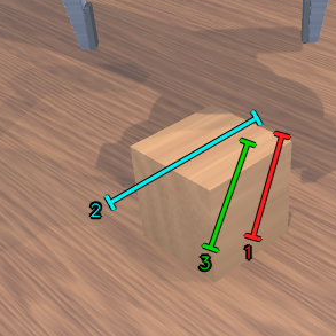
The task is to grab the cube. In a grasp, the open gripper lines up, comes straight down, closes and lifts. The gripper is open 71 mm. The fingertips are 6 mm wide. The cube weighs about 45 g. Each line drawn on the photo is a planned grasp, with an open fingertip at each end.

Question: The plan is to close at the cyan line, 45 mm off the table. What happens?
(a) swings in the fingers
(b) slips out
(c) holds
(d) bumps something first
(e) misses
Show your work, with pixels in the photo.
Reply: Open fingertips: [110, 202] and [256, 118]
Way in: clear.
Between the pads: nothing. They close 3 mm short of it.
Answer: e
